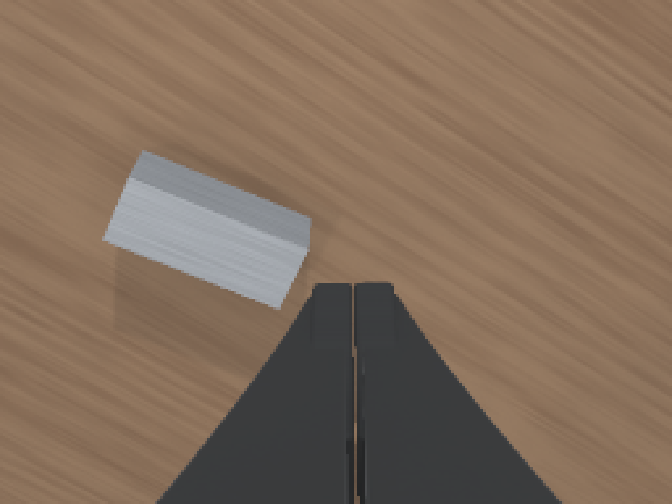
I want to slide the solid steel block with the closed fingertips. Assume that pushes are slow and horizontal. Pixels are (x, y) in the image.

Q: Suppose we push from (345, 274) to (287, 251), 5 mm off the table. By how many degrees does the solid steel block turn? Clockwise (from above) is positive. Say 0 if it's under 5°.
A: 0

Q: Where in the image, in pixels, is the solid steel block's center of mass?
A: (210, 228)
